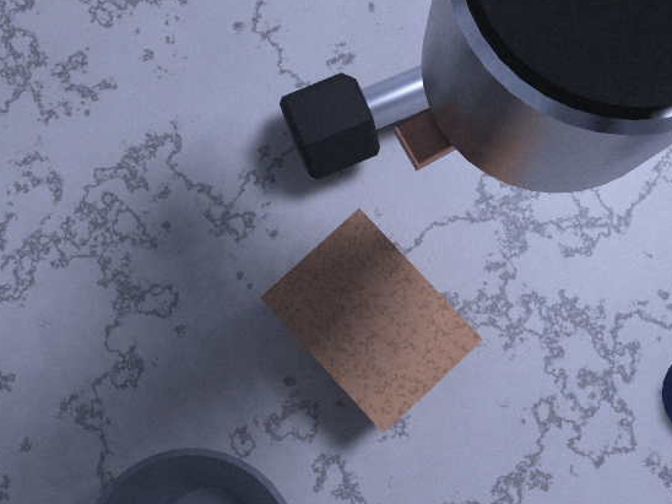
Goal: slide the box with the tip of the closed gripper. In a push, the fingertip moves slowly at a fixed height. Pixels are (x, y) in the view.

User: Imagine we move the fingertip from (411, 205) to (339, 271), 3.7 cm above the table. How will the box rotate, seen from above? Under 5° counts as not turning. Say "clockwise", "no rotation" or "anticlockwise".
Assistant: anticlockwise
